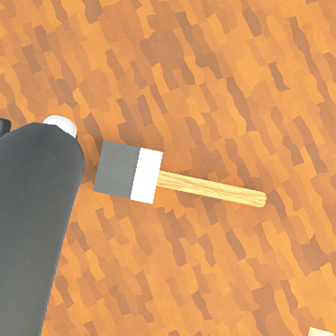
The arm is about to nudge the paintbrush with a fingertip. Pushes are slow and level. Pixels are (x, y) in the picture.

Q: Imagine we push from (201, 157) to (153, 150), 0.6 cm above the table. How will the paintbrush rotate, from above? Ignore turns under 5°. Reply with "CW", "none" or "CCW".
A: CCW
